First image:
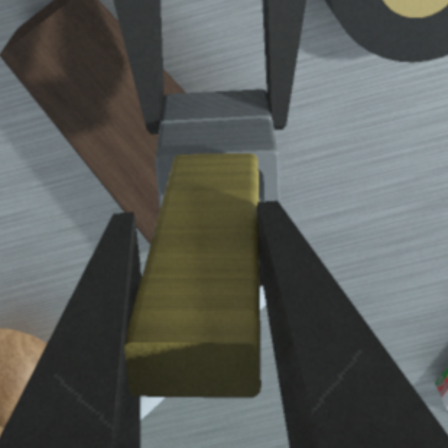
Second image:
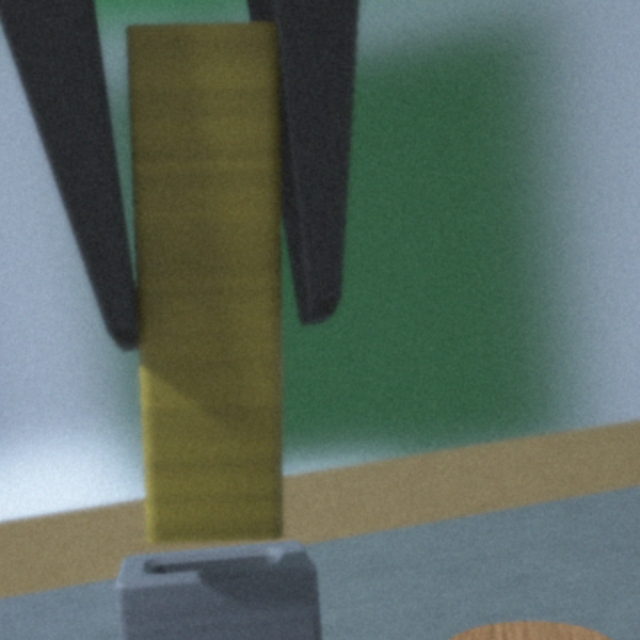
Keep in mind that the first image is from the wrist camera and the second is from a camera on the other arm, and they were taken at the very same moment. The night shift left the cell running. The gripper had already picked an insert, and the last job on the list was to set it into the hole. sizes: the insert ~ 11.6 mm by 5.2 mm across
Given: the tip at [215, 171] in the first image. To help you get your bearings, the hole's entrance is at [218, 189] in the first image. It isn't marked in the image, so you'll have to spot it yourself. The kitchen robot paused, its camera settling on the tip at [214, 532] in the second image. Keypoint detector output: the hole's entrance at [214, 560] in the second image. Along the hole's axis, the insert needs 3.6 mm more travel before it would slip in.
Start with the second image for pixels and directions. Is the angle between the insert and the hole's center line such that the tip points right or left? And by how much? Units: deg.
3° left
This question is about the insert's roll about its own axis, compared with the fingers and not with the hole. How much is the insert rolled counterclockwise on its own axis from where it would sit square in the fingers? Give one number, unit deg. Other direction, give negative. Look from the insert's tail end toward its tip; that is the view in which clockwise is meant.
-1
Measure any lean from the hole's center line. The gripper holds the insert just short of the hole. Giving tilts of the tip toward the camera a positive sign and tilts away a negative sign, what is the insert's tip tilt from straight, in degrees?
-5°
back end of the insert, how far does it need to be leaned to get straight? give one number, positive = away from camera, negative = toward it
+5°
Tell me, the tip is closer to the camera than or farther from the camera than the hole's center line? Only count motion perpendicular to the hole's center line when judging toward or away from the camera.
closer
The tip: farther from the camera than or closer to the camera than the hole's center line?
closer
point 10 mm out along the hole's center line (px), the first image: [220, 229]
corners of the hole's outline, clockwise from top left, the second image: [151, 559], [274, 547], [281, 561], [148, 573]
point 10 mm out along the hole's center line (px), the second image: [204, 452]
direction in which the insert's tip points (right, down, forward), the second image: [0.02, 0.98, 0.21]
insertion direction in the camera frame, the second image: [0.09, 0.99, 0.13]
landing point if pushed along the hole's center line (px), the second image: [218, 573]
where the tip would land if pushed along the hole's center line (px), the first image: [215, 159]
